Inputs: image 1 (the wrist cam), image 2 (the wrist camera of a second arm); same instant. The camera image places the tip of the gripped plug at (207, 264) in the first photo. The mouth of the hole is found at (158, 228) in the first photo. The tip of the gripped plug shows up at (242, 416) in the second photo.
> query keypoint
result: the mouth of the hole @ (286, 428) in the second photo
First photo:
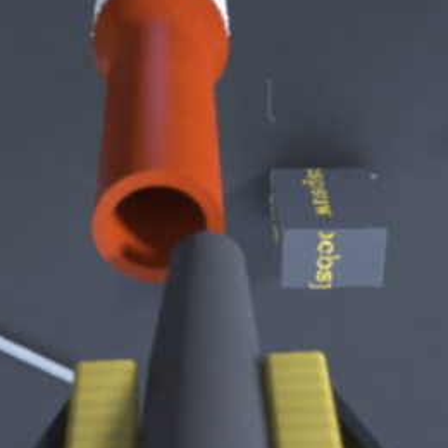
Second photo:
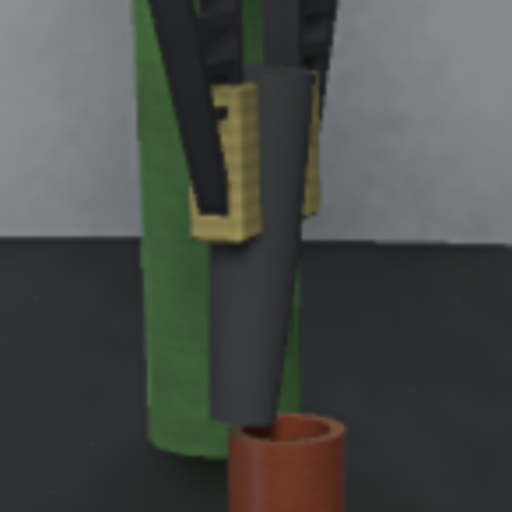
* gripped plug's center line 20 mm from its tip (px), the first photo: (205, 356)
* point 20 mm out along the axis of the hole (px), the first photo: (157, 328)
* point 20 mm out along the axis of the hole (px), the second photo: (283, 279)
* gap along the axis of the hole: 2.7 mm
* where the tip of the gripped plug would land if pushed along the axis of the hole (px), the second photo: (242, 436)
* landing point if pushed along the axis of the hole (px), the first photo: (206, 252)
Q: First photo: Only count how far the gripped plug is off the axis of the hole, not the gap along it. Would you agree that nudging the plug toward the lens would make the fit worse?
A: No
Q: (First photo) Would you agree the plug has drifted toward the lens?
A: No
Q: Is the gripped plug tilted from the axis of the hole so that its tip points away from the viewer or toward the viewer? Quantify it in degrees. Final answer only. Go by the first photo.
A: 5 degrees away
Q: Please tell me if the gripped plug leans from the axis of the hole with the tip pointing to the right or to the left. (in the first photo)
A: right
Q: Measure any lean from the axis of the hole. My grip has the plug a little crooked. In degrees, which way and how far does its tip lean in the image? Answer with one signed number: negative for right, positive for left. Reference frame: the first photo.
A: -2°
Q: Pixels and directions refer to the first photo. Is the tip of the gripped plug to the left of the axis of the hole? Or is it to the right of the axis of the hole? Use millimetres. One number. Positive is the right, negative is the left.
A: 5.7
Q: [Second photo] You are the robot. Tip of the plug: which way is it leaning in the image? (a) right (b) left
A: b
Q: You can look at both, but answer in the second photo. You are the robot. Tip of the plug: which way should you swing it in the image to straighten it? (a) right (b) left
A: a
